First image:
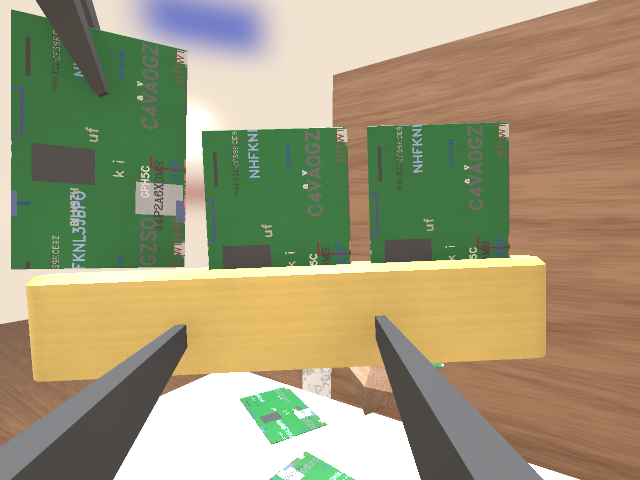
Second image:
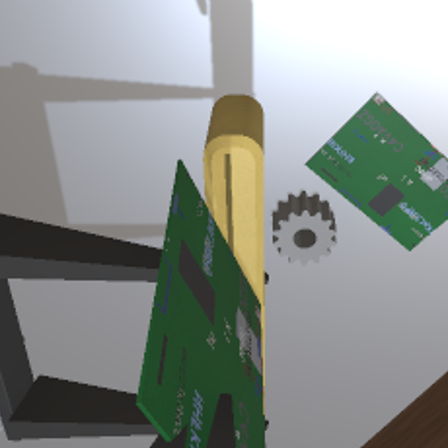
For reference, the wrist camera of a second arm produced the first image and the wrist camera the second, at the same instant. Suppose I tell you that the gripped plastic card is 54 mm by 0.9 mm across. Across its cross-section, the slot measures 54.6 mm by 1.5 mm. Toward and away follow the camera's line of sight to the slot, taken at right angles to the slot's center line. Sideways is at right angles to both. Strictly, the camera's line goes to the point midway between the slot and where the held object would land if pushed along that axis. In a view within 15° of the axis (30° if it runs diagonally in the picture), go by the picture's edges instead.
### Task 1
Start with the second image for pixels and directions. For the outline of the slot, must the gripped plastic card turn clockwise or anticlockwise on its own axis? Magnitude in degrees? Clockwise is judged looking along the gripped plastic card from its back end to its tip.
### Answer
23° clockwise
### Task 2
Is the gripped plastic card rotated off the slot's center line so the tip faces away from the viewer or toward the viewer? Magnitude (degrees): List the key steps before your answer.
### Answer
Tip at (222, 237)
50 mm back along its center line: (217, 358)
If it were straight, that would be at (211, 348)
The difference has a component of 10.1 px away from the viewer
At about 3.4 px/mm, that's 10.1 / 3.4 = 3.0 mm
Its back end leans asin(3.0 / 50) = 3° that way, so its tip points toward the viewer
Final answer: 3° toward
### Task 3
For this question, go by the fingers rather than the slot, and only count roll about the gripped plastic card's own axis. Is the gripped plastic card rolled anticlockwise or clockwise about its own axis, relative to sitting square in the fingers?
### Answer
Anticlockwise
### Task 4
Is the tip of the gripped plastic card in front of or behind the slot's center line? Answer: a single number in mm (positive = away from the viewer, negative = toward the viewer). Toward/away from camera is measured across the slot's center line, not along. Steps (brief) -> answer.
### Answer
The second image: tip at (222, 237), slot at (230, 241)
The first image: tip at (105, 268), slot at (116, 273)
Let g be the gap along the axis, d the offset away from the second image's camera, and s the offset to the right in the second image
s ≈ -2.3 mm
In the second image it looks -1.0 mm out along the axis: 0.5 g + 0.86 d + 0.01 s = -1.0
In the first image it looks 2.2 mm out along the axis: 1.0 g - 0.06 d + 0.08 s = 2.2
Solving: g = 2.2 mm, d = -2.4 mm
Final answer: -2.4
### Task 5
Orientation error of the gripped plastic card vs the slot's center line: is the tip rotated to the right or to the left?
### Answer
Left
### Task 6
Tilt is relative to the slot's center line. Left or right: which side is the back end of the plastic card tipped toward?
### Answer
Right
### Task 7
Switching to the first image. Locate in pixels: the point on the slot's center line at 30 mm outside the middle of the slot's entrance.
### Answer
(111, 193)
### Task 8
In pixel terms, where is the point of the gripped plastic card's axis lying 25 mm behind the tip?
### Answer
(106, 200)
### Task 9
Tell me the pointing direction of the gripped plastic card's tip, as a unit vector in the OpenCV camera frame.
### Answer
[-0.02, 1.00, 0.03]
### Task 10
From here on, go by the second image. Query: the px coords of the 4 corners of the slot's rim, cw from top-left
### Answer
(224, 157), (230, 157), (235, 314), (230, 314)
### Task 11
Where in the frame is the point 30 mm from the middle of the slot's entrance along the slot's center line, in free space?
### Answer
(225, 300)
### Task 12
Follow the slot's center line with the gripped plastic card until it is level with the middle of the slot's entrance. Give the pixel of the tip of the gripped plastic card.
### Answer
(223, 233)
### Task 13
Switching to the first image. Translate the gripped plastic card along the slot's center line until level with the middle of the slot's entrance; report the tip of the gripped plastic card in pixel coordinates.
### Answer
(106, 274)
